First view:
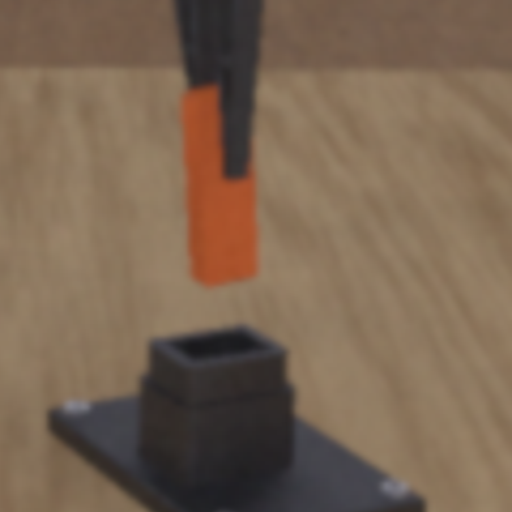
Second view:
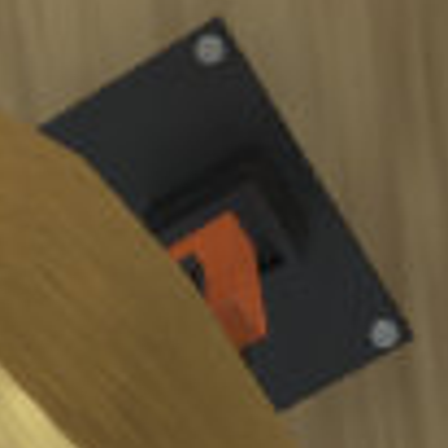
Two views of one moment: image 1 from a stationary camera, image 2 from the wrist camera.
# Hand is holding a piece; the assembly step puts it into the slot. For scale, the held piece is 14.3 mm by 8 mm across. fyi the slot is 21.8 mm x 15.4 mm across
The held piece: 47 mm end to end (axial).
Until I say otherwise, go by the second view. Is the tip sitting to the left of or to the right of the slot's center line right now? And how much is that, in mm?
2.8 mm left
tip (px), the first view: (224, 279)
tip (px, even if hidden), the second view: (209, 247)

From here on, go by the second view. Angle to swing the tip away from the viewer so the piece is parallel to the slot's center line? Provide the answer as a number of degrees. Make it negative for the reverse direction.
-1
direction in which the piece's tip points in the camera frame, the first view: [0.05, 0.97, 0.24]
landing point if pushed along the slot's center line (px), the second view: (215, 218)
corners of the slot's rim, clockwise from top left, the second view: (157, 252), (247, 199), (286, 262), (196, 313)
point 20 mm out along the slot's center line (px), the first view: (220, 266)
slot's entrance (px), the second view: (221, 257)
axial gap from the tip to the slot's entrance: 19.4 mm

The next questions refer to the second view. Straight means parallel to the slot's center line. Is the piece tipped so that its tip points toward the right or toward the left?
Its tip points toward the left.

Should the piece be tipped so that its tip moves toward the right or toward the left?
Its tip should move toward the right.
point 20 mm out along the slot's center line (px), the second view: (215, 289)
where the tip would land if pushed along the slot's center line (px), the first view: (222, 357)

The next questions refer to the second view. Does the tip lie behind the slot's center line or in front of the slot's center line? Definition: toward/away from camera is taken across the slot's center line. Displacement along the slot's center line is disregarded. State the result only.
in front
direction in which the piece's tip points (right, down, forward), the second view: [0.00, -0.17, 0.99]
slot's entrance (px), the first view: (218, 345)
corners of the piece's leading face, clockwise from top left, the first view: (195, 281), (240, 271), (253, 278), (208, 288)
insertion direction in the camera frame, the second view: [0.07, -0.18, 0.98]
